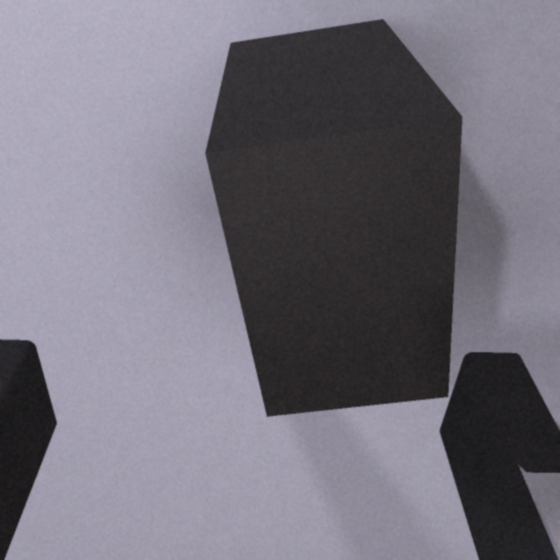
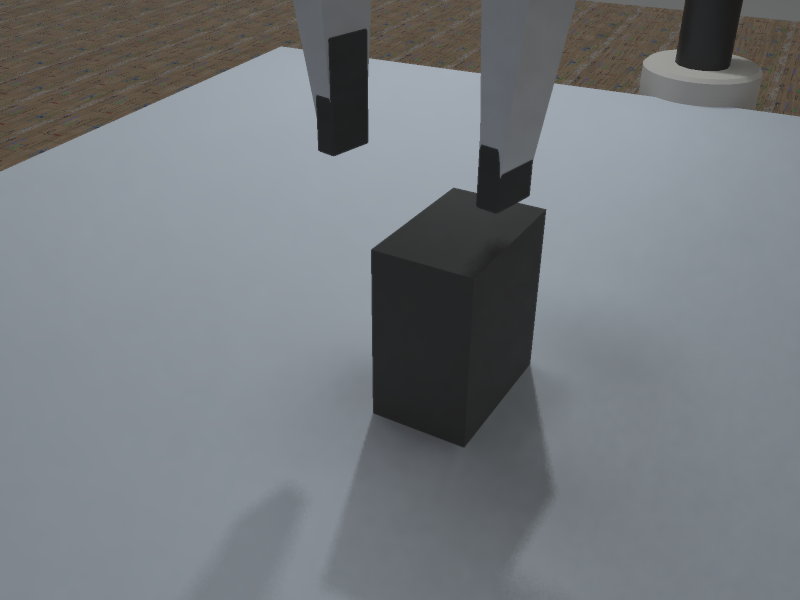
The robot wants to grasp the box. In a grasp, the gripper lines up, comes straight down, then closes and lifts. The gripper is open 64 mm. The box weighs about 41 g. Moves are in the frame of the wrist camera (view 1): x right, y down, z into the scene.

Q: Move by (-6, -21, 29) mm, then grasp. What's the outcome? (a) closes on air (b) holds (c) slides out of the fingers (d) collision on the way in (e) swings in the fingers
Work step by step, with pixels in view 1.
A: Open fingertips: (77, 255) and (382, 265)
Their height above the table: 53 mm
Way in: a finger hits the box at (432, 350).
Answer: d

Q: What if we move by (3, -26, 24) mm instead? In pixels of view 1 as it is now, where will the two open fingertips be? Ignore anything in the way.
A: (110, 234) and (427, 245)
